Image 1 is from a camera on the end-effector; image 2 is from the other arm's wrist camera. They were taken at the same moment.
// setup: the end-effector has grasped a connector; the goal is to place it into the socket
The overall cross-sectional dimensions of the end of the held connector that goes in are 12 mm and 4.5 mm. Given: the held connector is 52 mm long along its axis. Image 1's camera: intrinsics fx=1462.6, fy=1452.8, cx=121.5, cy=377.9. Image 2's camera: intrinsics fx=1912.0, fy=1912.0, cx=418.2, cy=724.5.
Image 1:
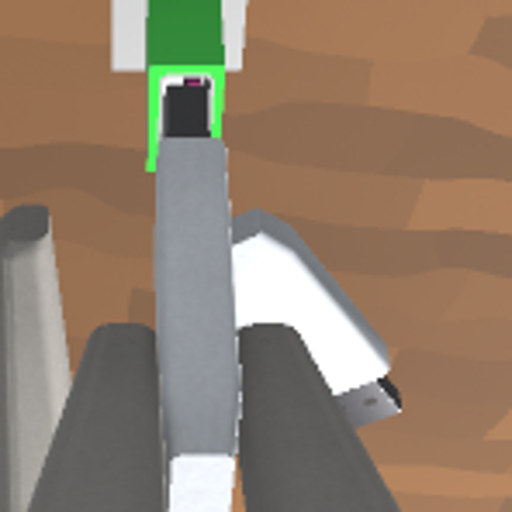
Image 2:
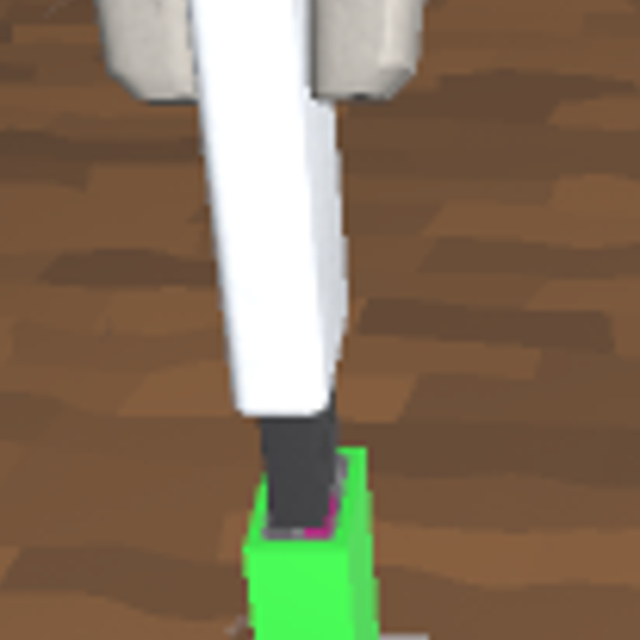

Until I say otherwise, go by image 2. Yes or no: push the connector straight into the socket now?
Yes. It's lined up and straight, so push it straight in.
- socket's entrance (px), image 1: [185, 120]
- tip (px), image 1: [185, 123]
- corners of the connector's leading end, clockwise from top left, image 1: [166, 82], [207, 82], [203, 162], [164, 162]
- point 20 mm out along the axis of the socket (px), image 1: [190, 248]
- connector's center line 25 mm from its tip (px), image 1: [191, 287]
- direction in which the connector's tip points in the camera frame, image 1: [0.00, -0.78, 0.62]
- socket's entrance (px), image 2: [306, 496]
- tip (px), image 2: [306, 490]
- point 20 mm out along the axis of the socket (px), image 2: [285, 272]
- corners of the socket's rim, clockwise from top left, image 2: [284, 457], [345, 456], [329, 539], [264, 538]
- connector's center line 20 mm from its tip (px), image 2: [284, 265]
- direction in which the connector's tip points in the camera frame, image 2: [0.05, 0.78, 0.62]
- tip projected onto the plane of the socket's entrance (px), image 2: [306, 496]
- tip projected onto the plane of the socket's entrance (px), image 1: [185, 120]
